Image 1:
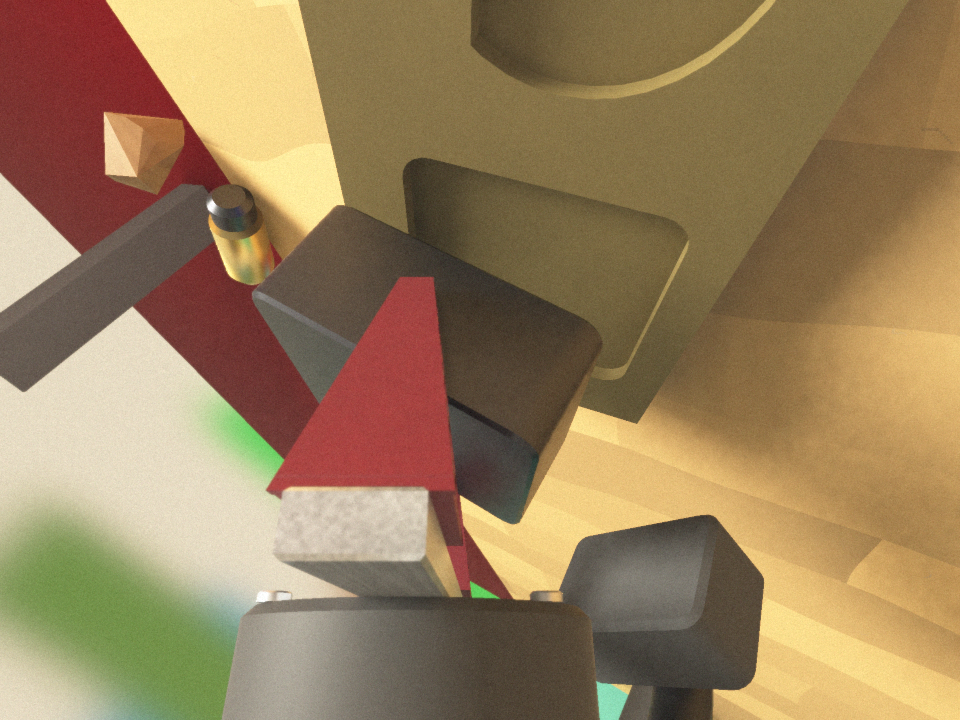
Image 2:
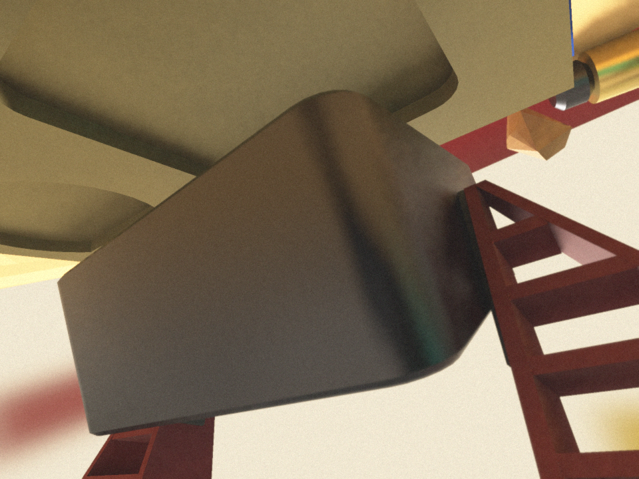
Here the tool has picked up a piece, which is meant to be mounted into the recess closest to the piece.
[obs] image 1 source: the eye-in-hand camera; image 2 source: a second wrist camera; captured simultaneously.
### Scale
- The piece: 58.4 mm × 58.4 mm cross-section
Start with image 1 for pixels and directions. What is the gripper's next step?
Tilt the piece's rear end 11° right and 7° toward the camera, pivoting on its leading end. Shift the piece 9.2 mm right. Then slide it straight in.
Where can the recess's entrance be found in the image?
(527, 287)
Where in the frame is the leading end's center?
(464, 338)
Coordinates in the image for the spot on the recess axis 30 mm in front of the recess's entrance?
(489, 387)
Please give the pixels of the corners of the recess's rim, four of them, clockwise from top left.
(399, 150), (699, 225), (619, 385), (418, 325)
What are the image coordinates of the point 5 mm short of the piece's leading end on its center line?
(452, 355)
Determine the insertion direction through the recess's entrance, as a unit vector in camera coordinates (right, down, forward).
[0.32, -0.80, 0.51]
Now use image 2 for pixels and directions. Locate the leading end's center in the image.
(288, 216)
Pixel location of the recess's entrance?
(251, 96)
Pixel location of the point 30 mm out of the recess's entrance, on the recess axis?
(266, 253)
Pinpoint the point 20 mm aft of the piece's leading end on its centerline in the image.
(322, 319)
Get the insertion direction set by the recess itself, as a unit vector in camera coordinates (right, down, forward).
[-0.14, -0.95, 0.29]
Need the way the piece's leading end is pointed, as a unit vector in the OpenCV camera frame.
[-0.32, -0.93, 0.16]
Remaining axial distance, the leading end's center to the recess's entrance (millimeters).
21.0 mm
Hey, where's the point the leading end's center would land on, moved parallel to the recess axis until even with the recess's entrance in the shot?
(276, 121)
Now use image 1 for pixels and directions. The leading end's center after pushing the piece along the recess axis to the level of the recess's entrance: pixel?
(492, 272)
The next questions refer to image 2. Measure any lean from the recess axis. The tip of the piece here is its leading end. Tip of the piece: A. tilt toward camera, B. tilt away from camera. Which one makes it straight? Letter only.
B
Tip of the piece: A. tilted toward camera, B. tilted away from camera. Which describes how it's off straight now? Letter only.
A
